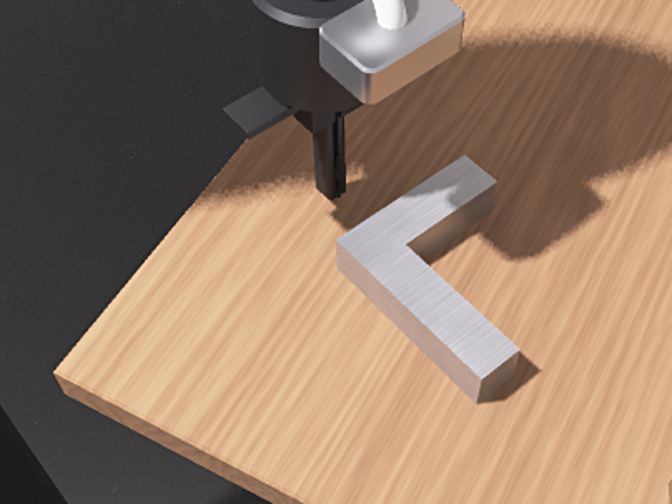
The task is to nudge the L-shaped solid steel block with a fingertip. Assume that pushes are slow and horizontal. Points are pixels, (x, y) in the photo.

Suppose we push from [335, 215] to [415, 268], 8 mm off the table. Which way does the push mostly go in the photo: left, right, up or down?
right

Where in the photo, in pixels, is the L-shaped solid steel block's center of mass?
[427, 269]

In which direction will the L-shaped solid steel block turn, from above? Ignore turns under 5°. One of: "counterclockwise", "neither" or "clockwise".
neither
